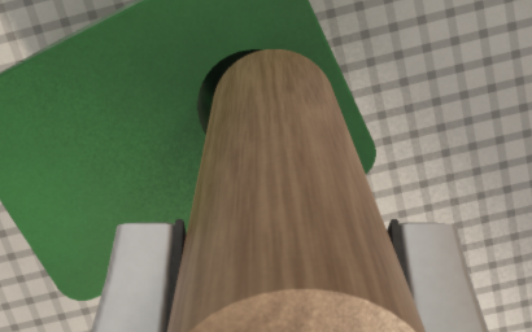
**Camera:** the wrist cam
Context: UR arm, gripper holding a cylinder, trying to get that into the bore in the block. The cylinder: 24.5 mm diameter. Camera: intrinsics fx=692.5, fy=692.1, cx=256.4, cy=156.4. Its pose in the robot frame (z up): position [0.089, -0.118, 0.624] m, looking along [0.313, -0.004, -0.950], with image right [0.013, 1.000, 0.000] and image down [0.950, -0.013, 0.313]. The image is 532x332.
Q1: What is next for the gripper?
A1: Swing the cylinder's rear end 3° toward the top of the picture, pivoting on its tip. Shift the cylinder 3.8 mm left and 2.2 mm toward the bottom of the picture. Then slide it straight in.

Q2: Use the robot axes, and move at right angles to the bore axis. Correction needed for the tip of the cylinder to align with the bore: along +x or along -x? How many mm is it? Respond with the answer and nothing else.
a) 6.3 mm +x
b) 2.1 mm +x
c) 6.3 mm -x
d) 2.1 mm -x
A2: b

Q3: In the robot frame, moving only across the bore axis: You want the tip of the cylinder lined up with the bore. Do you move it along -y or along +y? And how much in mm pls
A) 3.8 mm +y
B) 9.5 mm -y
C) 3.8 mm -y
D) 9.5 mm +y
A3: C

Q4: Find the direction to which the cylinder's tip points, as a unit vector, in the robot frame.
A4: [-0.05, 0.00, -1.00]

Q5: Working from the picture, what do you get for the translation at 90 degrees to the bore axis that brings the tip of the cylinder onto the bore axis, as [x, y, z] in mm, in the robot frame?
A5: [2.1, -3.8, 0.0]

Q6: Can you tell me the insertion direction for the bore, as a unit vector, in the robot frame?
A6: [0.00, 0.00, -1.00]

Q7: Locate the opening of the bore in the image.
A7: [255, 107]

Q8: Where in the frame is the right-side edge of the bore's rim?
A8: [312, 107]

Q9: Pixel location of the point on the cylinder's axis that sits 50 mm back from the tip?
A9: [283, 223]

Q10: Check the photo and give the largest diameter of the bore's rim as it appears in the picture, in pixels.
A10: 116 px

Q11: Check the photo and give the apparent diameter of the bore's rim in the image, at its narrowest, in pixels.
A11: 112 px

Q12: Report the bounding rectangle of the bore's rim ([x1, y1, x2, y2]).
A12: [197, 49, 312, 161]

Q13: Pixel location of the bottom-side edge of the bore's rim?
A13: [255, 161]

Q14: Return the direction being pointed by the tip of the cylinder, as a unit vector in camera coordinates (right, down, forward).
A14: [0.00, -0.36, 0.93]

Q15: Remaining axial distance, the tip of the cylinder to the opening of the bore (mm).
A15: Can't tell exactly when looking along the axis: about 1 to 16 mm. A side view would settle it.

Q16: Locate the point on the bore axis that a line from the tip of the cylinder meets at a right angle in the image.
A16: [255, 120]

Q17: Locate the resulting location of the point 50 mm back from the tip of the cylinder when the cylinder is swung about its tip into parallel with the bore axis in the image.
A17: [283, 205]

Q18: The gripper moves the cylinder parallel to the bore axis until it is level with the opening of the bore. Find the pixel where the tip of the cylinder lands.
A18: [272, 97]
